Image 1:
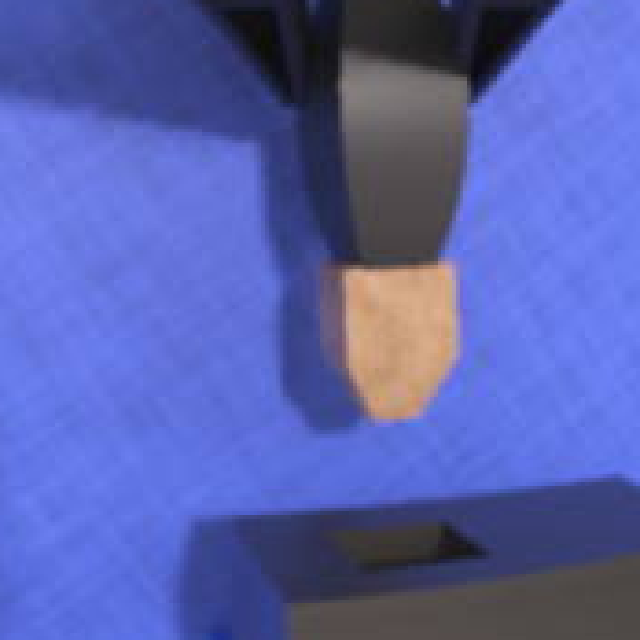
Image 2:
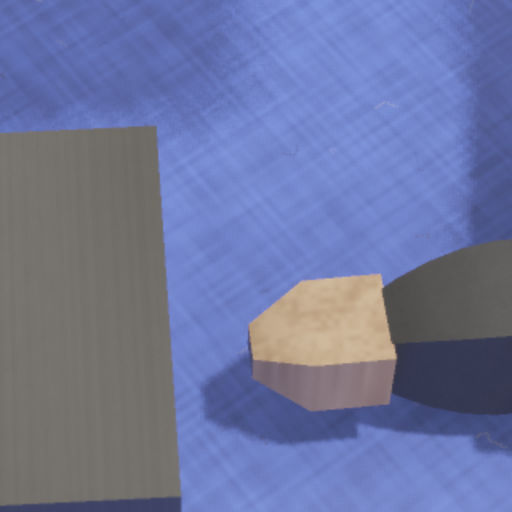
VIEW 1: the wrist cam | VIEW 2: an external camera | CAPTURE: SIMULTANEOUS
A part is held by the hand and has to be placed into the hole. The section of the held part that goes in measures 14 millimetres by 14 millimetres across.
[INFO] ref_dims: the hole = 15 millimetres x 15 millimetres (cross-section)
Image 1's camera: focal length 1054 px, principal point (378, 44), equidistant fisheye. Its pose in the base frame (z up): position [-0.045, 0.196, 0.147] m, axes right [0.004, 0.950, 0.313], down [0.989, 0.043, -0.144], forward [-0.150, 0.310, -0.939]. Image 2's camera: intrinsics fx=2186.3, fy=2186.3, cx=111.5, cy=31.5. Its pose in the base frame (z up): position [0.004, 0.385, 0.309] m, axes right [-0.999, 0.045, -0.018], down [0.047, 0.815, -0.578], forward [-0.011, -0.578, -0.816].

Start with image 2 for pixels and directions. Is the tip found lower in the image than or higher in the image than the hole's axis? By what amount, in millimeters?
Lower, 9.9 mm

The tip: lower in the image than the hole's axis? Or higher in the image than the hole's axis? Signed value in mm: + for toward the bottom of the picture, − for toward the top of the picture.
9.9

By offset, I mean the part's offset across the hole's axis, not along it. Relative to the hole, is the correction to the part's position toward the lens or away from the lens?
Toward the lens

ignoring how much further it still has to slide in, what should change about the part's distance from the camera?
make it closer

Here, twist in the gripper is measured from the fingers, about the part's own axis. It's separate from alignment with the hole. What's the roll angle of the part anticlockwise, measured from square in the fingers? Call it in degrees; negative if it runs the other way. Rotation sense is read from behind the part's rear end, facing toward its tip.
17
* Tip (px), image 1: (389, 415)
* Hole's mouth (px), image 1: (406, 544)
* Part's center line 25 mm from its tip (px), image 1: (381, 222)
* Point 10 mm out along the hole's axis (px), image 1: (406, 463)
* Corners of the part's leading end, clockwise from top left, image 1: (362, 413), (404, 408), (418, 417), (374, 422)
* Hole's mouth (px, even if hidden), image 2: (163, 286)
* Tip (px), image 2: (250, 351)
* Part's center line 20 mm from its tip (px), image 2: (385, 339)
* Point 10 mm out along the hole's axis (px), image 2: (234, 282)
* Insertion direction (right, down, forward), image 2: [-1.00, 0.05, -0.01]
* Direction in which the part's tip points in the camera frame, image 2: [-1.00, 0.09, -0.03]
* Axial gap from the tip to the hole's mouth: 12.5 mm
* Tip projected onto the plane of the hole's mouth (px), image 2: (164, 355)
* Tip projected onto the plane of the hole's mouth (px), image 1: (390, 507)
